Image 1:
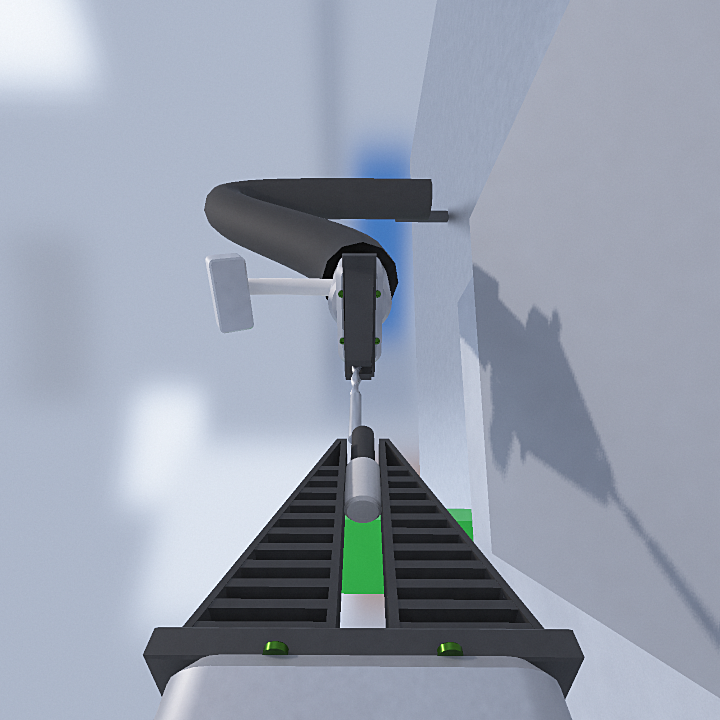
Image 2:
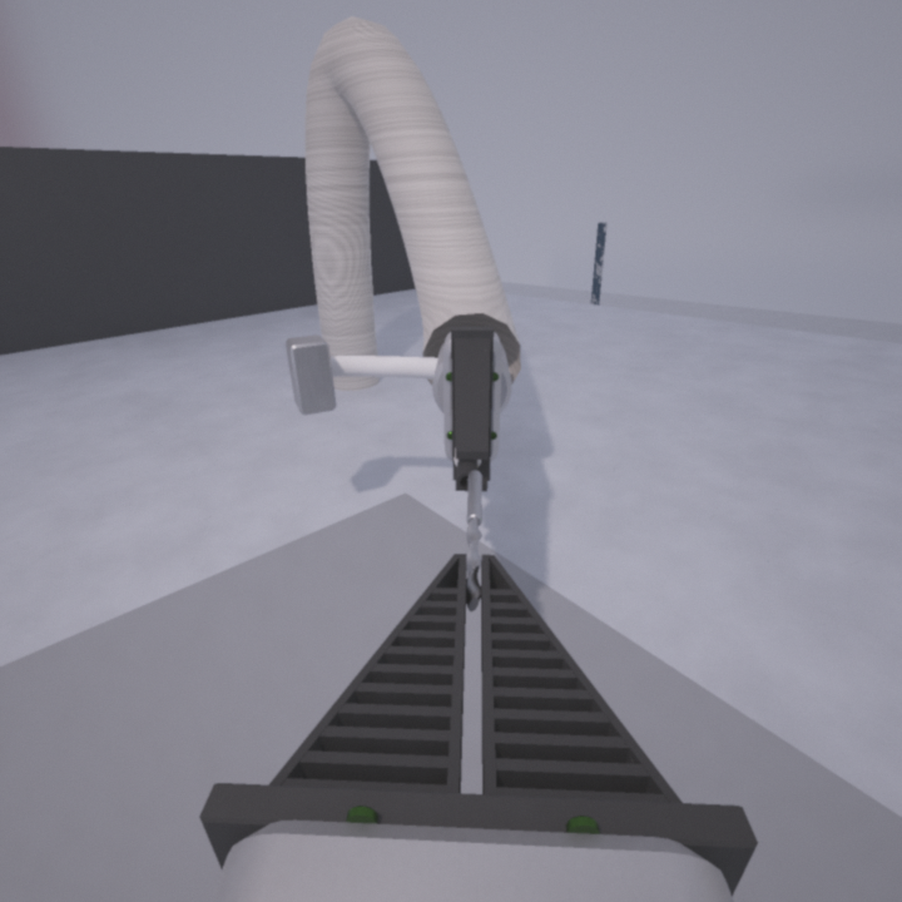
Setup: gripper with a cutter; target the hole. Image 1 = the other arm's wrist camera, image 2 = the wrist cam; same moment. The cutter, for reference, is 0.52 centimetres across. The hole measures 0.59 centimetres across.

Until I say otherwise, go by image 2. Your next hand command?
Shift the cutter 3.0 mm left and 3.2 mm away from the camera. Then slide it straight in.
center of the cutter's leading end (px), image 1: [354, 440]
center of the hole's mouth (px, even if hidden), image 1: [362, 434]
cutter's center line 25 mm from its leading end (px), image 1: [355, 404]
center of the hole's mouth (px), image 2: [467, 482]
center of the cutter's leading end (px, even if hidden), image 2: [474, 475]
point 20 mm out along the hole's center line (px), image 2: [466, 510]
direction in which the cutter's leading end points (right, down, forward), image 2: [0.05, -0.45, 0.89]
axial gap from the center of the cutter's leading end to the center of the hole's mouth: 0.2 mm
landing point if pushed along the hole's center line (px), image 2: [474, 475]
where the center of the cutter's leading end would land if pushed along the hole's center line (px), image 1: [354, 440]

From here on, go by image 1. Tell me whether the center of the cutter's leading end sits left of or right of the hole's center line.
left

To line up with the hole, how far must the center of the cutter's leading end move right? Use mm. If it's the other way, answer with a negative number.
3.2
